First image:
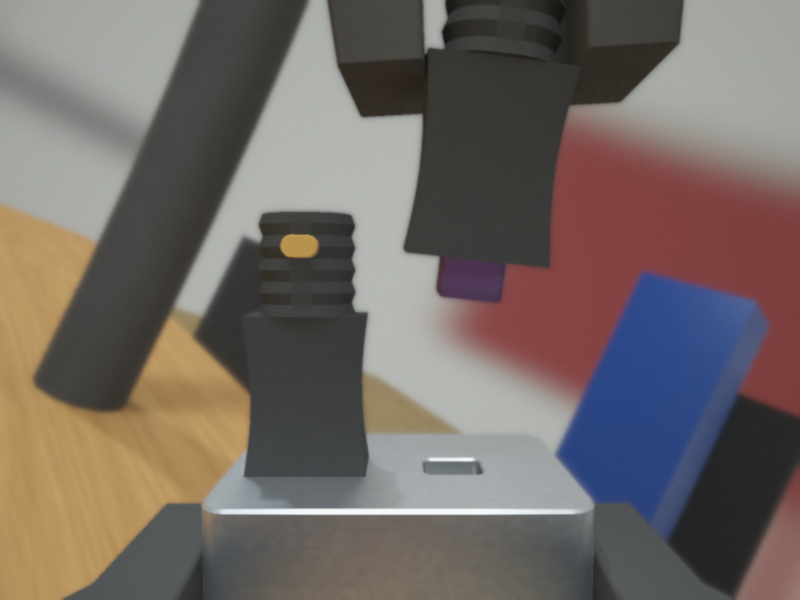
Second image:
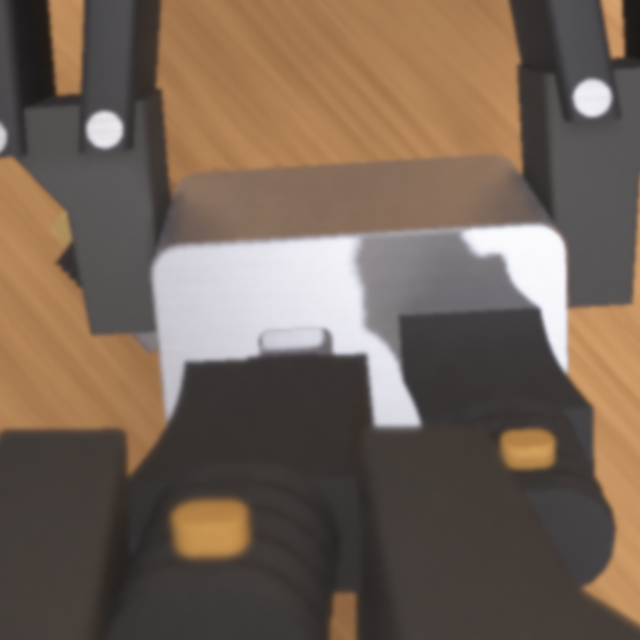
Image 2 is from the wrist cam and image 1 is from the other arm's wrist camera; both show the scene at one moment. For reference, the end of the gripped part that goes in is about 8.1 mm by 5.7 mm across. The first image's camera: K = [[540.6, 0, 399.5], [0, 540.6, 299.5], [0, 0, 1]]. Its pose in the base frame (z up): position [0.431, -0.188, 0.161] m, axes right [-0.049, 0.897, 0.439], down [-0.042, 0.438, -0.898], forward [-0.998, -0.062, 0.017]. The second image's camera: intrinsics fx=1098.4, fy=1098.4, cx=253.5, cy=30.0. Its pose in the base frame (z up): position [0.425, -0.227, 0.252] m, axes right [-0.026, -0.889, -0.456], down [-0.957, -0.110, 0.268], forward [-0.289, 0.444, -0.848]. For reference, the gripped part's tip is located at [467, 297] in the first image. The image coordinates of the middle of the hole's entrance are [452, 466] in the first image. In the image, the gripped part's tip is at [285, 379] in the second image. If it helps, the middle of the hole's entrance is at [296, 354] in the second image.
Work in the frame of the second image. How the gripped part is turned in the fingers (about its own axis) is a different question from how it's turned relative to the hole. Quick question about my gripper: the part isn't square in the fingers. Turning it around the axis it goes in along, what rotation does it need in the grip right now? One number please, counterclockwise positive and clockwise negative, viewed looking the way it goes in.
-5.9°

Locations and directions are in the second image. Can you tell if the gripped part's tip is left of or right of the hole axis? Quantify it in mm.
1 mm left

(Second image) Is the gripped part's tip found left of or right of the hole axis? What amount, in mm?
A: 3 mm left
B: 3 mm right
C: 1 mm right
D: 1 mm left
D

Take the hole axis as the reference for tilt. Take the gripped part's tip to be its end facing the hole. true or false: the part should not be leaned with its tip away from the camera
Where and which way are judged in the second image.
true

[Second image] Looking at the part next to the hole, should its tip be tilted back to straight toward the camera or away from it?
Its tip should be tilted back toward the camera.

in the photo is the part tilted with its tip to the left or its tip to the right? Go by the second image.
right

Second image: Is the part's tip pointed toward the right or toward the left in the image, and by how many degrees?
Toward the right, 6.4°

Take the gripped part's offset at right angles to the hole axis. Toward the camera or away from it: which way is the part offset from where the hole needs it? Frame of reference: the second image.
Toward
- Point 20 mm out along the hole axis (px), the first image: [453, 337]
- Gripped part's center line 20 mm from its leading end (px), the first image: [487, 139]
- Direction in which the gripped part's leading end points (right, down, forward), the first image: [-0.11, 0.98, 0.16]
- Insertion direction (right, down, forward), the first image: [0.00, 1.00, 0.06]
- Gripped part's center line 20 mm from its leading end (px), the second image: [259, 479]
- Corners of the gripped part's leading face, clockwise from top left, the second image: [245, 355], [321, 352], [326, 404], [251, 407]
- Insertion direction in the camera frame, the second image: [0.03, -0.19, 0.98]
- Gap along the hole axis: 27 mm
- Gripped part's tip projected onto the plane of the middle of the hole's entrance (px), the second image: [285, 271]
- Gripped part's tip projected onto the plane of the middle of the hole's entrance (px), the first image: [465, 496]
